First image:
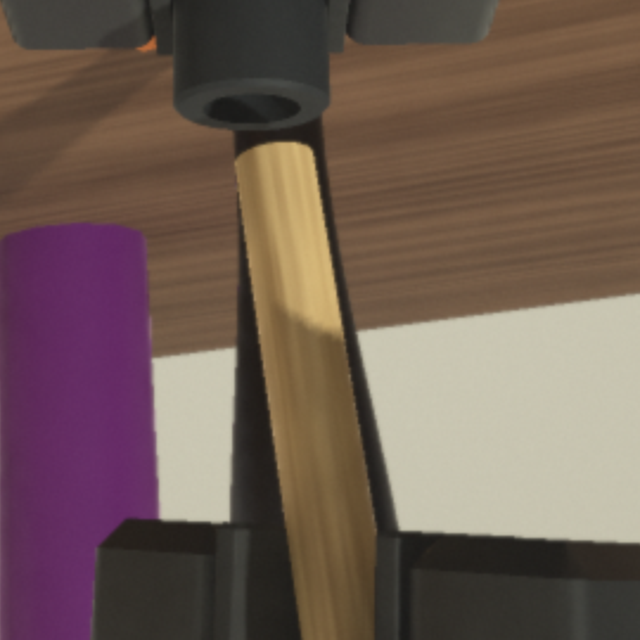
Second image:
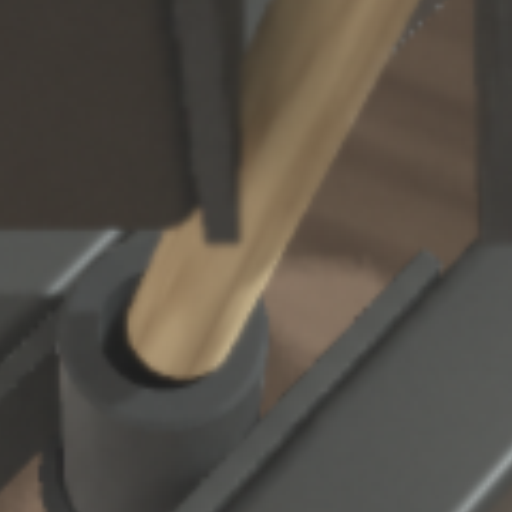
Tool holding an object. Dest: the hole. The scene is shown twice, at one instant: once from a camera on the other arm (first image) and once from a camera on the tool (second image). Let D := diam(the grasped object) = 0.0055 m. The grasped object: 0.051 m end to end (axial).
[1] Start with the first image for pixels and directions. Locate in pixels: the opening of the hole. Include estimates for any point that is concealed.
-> [251, 109]

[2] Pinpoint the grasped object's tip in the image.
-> [273, 158]

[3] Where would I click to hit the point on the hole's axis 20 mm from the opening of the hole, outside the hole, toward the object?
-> [257, 400]

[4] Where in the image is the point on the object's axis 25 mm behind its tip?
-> [331, 528]

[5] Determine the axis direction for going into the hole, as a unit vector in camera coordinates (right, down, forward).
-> [0.00, -0.92, 0.39]

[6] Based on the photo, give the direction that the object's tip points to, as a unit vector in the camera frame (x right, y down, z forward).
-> [-0.12, -0.85, 0.51]

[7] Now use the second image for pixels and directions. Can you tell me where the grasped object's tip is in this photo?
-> [180, 327]

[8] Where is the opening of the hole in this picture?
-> [164, 328]

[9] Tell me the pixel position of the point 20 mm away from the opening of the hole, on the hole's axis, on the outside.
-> [171, 165]

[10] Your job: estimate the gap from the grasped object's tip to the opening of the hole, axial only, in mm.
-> 3 mm

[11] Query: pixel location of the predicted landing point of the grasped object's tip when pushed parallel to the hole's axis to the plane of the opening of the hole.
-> [178, 352]

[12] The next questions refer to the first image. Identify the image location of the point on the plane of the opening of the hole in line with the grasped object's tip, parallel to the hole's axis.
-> [272, 111]

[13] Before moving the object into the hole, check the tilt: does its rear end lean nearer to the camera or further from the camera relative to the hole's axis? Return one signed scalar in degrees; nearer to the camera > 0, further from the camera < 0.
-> 7

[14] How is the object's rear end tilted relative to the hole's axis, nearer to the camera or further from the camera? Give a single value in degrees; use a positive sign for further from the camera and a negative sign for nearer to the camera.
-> -7

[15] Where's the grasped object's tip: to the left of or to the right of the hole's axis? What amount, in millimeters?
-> Right, 1 mm

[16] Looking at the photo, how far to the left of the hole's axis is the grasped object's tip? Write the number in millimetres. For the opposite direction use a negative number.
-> -1

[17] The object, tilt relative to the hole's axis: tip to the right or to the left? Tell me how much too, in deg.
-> Left, 7°

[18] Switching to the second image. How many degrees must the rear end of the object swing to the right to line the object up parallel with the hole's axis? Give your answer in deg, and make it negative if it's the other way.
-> -10

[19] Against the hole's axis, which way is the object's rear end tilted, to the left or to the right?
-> Right
